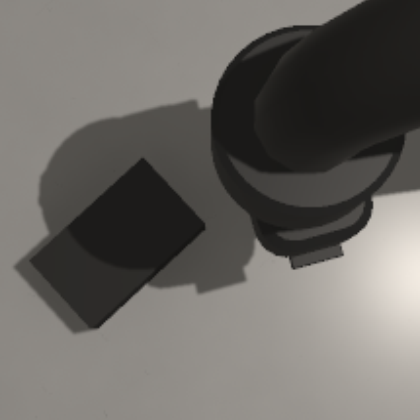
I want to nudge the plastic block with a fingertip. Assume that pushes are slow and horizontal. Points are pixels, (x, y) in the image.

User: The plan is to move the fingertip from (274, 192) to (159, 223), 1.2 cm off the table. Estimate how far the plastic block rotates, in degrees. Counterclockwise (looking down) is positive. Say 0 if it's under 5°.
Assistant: 0
